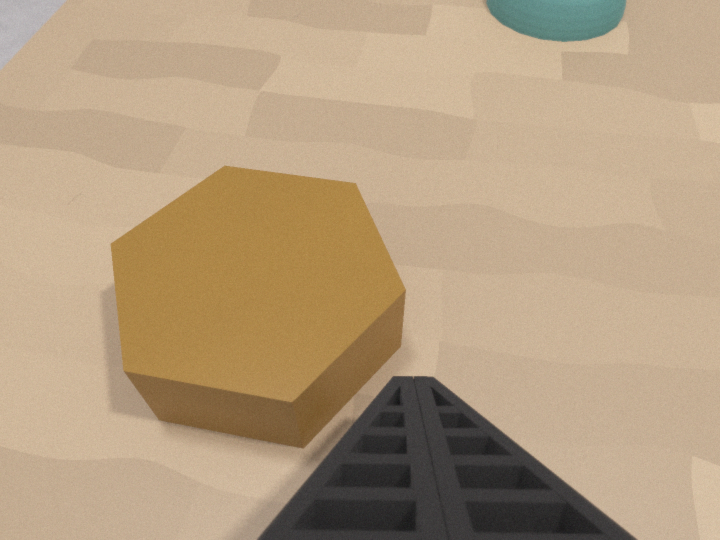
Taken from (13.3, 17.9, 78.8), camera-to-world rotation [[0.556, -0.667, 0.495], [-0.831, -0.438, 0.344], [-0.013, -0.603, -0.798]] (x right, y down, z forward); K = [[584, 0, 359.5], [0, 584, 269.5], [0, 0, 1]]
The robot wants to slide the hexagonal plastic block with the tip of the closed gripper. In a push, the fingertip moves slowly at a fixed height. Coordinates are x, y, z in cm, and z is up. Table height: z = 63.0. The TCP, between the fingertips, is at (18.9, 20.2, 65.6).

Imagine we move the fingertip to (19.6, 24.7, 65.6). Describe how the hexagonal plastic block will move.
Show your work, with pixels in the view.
The push goes from (412, 403) to (284, 298).
In the view, it goes mostly left.
The center of mass is at (261, 296). Projected to the push's height, it's at (255, 274).
The push's line passes through the center of mass.
Pushing left, through the center of mass, slides it with almost no turn.
Answer: It slides along with almost no turn.

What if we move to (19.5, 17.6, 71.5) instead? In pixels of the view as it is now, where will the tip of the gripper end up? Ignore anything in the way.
(604, 297)

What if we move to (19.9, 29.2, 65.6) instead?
(173, 223)

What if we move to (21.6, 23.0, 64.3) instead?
(375, 304)

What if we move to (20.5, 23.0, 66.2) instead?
(354, 291)
